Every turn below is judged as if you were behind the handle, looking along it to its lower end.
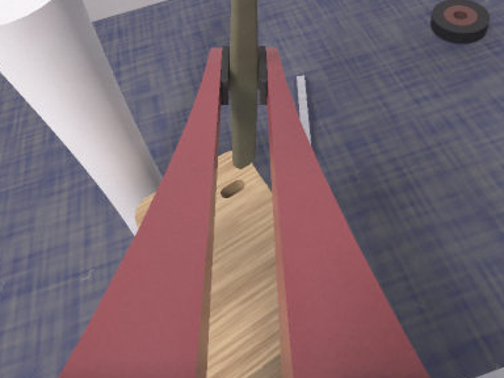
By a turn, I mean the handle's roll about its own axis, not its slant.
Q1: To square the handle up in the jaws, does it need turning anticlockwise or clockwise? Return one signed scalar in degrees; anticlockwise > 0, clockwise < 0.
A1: -30
